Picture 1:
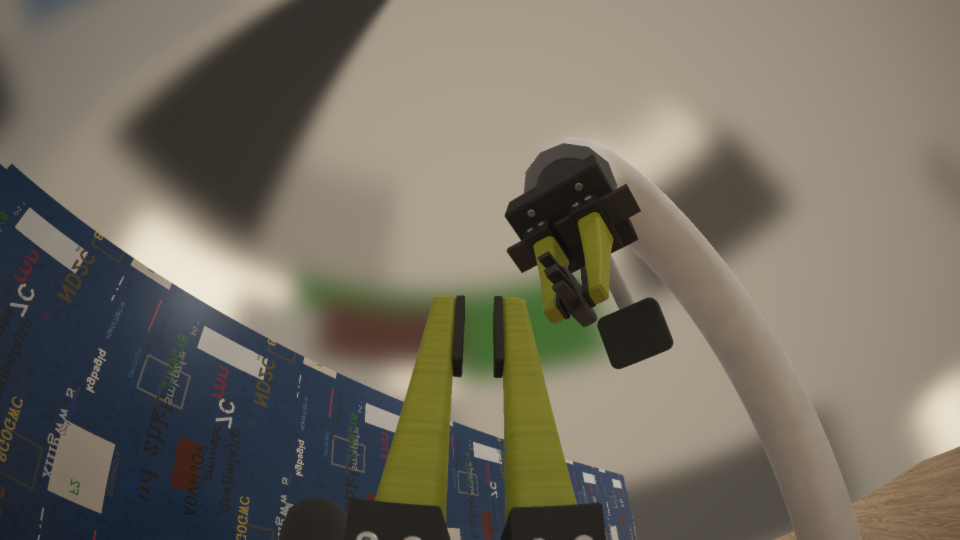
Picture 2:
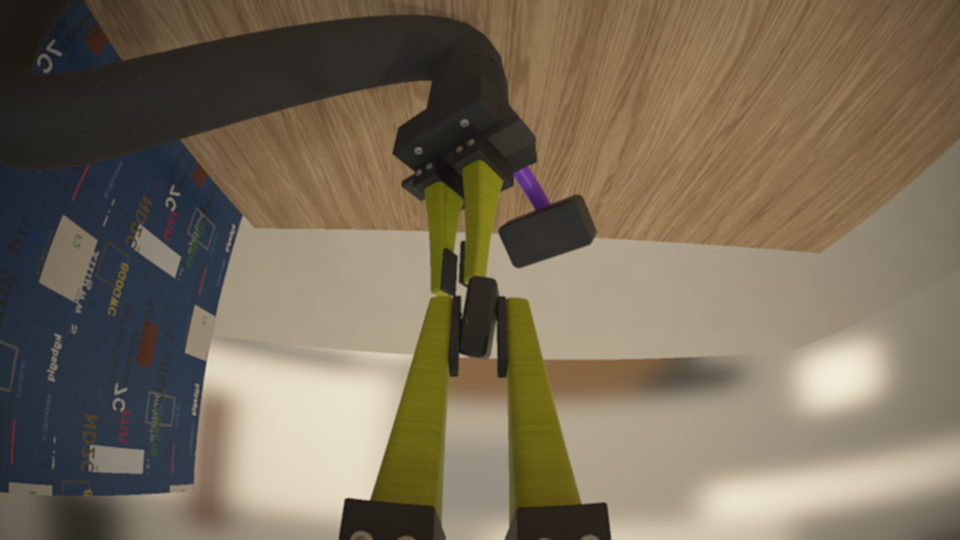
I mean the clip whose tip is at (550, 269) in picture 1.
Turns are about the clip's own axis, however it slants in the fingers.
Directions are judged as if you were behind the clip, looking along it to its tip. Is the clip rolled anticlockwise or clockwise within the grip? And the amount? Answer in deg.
Clockwise, 8.2 degrees
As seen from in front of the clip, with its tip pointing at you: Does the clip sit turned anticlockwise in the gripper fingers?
Yes
